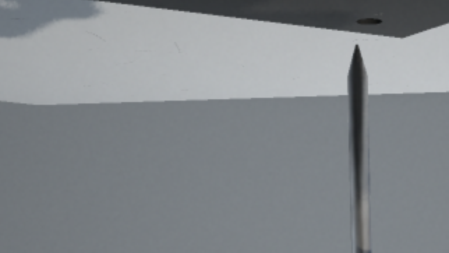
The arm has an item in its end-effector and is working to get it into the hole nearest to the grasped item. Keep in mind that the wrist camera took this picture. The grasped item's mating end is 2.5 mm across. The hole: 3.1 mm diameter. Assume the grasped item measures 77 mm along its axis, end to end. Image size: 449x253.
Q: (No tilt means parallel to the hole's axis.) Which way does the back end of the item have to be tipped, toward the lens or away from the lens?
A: Away from the lens
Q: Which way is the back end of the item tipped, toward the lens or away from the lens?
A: Toward the lens
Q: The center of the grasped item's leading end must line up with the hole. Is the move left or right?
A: Right
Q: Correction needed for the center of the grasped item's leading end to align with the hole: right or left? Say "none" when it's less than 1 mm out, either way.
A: Right
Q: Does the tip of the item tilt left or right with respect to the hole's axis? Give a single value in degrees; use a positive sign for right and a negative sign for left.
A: -1
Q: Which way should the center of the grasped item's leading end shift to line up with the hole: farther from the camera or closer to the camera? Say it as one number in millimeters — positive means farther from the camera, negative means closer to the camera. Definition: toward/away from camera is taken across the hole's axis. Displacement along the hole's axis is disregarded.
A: -0.6
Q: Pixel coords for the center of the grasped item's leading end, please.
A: [356, 44]
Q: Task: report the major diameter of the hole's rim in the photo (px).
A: 26
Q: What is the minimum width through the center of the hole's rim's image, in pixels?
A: 6
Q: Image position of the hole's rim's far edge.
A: [369, 24]
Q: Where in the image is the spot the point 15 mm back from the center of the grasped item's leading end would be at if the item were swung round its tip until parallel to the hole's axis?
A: [358, 173]
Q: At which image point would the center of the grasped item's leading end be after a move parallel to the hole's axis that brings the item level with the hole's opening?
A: [356, 22]
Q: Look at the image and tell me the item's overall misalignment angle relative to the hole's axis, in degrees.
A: 6
